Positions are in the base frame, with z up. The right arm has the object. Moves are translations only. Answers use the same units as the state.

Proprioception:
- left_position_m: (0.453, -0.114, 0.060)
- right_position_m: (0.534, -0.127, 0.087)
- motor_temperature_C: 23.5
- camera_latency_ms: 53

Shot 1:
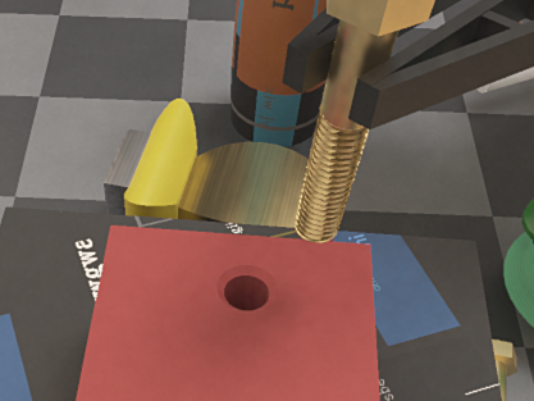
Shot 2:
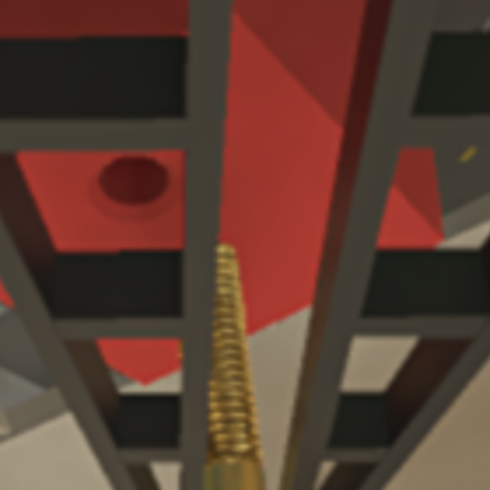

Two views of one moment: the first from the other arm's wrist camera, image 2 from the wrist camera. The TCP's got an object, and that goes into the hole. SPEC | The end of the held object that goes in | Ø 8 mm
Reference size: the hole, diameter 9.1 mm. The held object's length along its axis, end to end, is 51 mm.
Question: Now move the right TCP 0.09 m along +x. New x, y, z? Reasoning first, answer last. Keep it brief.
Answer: Now at (0.534, -0.127, 0.087)
Move by (0.090, 0.000, 0.000)
x: 0.534 + 0.090 = 0.624
y: -0.127 + 0.000 = -0.127
z: 0.087 + 0.000 = 0.087
So: (0.624, -0.127, 0.087)
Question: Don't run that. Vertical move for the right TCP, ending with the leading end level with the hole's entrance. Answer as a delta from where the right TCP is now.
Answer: (0.000, 0.000, -0.017)
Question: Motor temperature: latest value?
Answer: 23.5 C
